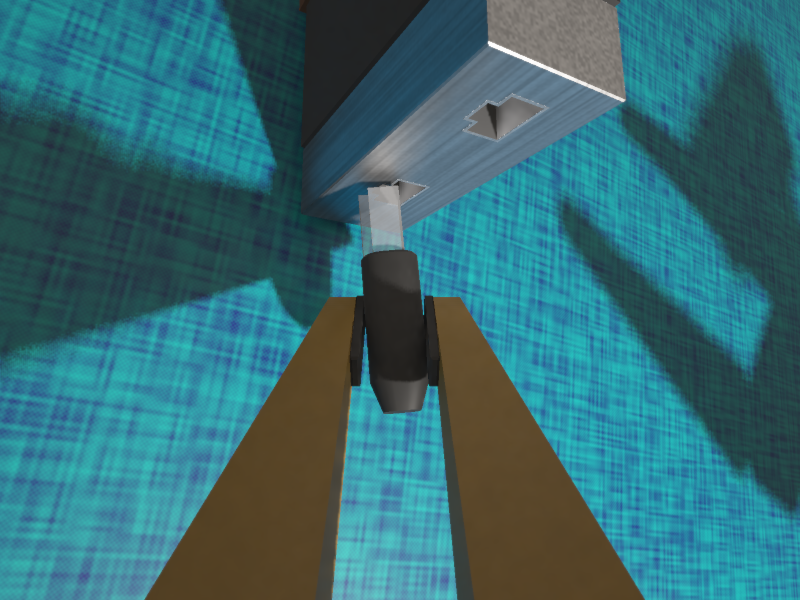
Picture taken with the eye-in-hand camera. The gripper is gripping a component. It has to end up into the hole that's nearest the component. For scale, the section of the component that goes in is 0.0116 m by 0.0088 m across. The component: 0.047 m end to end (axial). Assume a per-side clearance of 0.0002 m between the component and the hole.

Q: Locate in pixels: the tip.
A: [383, 197]

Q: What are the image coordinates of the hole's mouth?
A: [398, 193]

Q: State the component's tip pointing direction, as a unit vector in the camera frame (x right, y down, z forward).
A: [-0.09, -0.96, 0.25]

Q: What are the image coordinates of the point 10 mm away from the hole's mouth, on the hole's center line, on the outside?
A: [398, 235]

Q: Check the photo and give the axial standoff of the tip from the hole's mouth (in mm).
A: 1.9 mm

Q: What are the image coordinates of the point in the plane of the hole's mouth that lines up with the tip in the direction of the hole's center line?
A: [383, 189]

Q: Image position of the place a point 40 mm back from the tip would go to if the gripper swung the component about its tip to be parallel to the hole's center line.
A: [382, 377]

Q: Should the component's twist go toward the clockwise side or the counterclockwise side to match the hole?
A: clockwise

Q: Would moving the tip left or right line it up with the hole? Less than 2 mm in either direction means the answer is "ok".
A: Right

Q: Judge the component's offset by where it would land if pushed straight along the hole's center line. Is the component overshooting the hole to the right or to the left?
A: left

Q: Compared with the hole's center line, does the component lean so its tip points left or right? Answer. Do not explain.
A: Left

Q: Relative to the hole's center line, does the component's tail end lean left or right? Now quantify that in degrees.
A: Right, 5°

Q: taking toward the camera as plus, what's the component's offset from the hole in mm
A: +2.2 mm

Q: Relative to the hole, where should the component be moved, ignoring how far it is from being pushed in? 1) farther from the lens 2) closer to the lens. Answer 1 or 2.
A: 1
